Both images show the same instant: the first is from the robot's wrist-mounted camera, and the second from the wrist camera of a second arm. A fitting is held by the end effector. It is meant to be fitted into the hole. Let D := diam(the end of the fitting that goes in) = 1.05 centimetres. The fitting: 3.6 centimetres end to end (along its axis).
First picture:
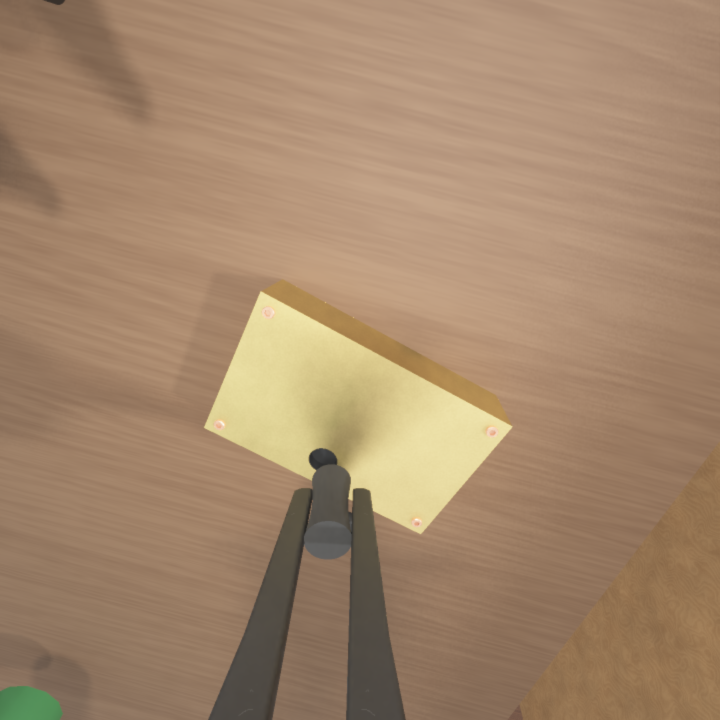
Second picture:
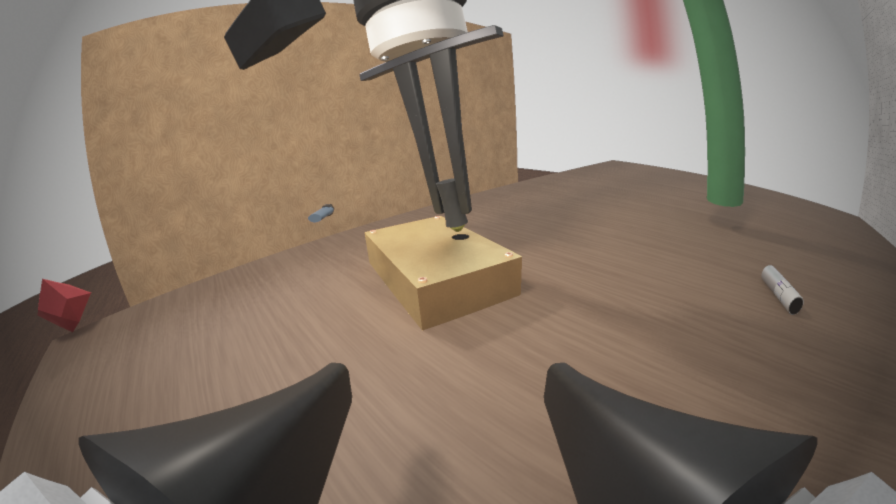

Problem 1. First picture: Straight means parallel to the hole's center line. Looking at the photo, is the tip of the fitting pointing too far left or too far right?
It's pointing too far left.
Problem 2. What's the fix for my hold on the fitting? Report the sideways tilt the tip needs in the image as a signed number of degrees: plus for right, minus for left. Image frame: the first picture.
6.8°
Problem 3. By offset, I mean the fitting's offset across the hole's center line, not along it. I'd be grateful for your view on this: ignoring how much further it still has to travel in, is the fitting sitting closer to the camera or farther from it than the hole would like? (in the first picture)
farther
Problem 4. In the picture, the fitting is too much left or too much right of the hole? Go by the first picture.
Too much right
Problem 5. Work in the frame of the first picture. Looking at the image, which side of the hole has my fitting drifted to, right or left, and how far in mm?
Right, 5.2 mm
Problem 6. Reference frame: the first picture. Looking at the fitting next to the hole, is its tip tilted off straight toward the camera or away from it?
Its tip is tilted off away from the camera.
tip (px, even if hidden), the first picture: x=332, y=473
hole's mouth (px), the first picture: x=322, y=460
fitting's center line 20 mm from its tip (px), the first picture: x=330, y=506
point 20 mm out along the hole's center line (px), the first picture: x=312, y=494
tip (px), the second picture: x=458, y=230
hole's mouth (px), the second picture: x=460, y=236
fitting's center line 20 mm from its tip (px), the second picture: x=452, y=203
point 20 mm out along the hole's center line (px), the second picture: x=459, y=208
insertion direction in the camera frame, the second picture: [0.06, 0.92, 0.38]
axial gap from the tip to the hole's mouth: 2.4 mm
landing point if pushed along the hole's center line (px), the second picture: x=458, y=234
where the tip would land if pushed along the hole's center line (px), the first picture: x=333, y=469
